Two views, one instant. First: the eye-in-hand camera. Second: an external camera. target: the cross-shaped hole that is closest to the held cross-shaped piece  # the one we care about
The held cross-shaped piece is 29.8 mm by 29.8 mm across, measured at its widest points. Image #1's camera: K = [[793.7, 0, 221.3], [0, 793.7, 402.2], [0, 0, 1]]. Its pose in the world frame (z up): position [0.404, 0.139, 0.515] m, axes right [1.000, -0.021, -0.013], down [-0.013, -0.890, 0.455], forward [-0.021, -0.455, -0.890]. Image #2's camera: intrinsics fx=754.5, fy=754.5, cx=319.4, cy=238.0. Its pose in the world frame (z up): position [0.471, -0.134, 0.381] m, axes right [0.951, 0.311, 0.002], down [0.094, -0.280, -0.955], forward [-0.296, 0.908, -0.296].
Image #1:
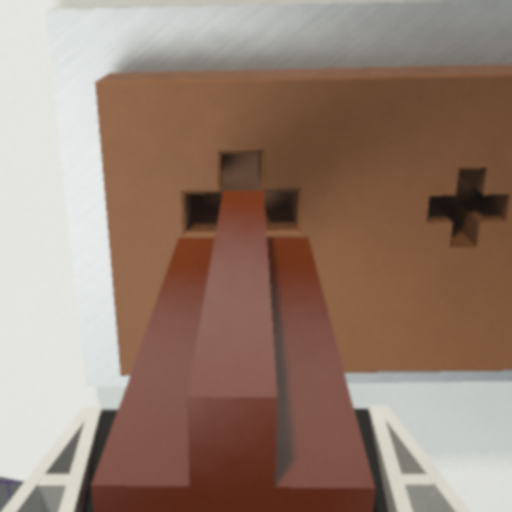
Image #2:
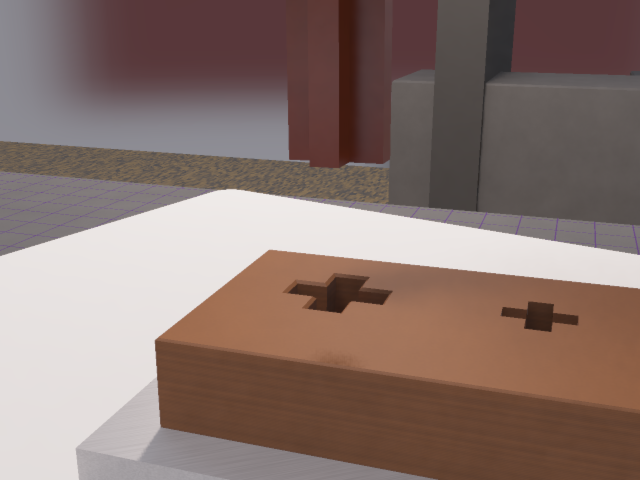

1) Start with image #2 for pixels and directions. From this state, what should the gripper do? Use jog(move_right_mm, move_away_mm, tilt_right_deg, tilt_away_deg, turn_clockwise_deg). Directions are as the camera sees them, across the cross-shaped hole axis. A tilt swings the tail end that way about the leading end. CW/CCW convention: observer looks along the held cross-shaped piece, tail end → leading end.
jog(-0.1, -0.4, 1, -2, -1)

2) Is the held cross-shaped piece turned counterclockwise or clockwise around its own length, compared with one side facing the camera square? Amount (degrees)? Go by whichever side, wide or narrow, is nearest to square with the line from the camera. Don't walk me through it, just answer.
Clockwise, 17°
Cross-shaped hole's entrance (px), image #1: (241, 212)
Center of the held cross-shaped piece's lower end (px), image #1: (243, 256)
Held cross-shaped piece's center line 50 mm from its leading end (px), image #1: (240, 331)
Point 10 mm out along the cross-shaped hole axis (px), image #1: (241, 221)
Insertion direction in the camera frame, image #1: [0.01, -0.46, 0.89]
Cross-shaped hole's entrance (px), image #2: (337, 291)
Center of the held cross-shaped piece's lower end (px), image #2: (339, 159)
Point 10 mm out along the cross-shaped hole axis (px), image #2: (338, 262)
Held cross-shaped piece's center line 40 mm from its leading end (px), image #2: (339, 24)
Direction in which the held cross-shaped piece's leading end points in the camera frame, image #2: [0.01, 0.97, 0.26]
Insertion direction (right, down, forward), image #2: [0.00, 0.96, 0.30]
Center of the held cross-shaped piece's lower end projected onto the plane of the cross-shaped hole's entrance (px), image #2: (338, 291)
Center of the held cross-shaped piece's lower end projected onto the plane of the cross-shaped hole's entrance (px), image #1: (241, 211)

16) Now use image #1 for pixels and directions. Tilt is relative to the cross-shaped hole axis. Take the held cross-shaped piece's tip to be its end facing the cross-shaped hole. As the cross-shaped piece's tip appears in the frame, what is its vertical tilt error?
Tip tilted down

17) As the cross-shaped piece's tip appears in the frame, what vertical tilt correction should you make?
Tip tilted up
